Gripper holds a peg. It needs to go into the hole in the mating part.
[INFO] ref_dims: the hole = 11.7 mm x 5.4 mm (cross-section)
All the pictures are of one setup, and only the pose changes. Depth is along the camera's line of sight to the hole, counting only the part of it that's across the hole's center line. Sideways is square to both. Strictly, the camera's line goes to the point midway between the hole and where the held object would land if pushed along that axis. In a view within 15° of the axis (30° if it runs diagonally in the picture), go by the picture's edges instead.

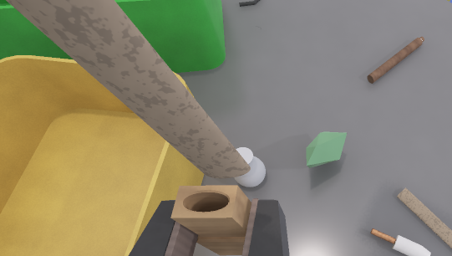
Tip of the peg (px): (226, 169)
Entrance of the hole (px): (205, 201)

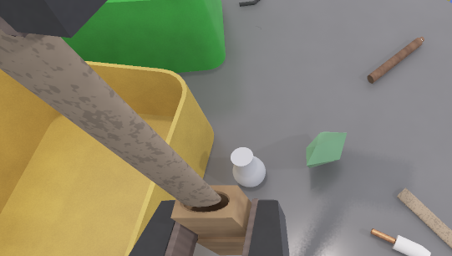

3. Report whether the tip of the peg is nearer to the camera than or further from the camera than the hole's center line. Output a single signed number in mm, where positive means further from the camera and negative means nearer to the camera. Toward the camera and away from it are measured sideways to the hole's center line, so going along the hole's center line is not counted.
0
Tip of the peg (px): (200, 199)
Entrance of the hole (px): (205, 201)
